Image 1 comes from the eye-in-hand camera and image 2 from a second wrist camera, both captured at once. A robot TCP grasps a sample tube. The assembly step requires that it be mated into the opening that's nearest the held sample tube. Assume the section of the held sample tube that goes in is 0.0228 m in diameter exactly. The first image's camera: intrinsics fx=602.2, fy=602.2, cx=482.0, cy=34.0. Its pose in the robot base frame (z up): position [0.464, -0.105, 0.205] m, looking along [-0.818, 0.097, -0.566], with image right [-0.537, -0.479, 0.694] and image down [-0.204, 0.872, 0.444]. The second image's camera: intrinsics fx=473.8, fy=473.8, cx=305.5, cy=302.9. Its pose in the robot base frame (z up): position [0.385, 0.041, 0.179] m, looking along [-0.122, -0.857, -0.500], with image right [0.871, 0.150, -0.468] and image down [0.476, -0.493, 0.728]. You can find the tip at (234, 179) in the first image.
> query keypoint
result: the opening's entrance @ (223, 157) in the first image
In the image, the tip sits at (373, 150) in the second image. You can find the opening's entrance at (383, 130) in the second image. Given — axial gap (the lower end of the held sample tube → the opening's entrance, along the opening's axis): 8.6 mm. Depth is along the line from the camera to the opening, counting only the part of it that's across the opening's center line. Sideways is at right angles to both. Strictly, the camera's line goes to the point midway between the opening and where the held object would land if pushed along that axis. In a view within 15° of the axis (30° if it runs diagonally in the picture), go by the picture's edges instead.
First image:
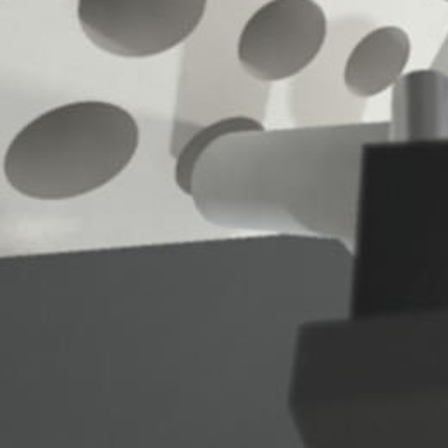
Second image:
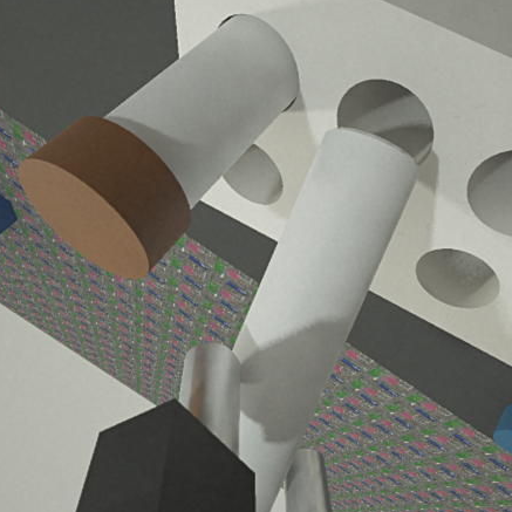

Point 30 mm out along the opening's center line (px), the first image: (283, 231)
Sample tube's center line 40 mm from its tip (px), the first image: (341, 179)
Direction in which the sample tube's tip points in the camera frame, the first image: [-0.80, 0.14, 0.59]
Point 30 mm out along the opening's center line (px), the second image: (325, 211)
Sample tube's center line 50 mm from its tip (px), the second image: (284, 356)
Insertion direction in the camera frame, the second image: [0.47, -0.73, 0.50]
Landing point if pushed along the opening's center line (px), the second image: (388, 129)
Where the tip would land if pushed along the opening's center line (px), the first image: (218, 159)
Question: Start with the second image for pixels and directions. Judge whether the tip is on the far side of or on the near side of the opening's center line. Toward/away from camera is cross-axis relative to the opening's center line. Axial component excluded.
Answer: Near side
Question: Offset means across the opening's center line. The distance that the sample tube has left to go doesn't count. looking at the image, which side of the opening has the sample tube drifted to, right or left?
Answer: right
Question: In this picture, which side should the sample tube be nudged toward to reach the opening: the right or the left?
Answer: It should be nudged toward the left.
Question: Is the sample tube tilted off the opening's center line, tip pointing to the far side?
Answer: No
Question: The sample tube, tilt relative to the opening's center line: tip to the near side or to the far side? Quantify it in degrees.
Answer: Near side, 33°
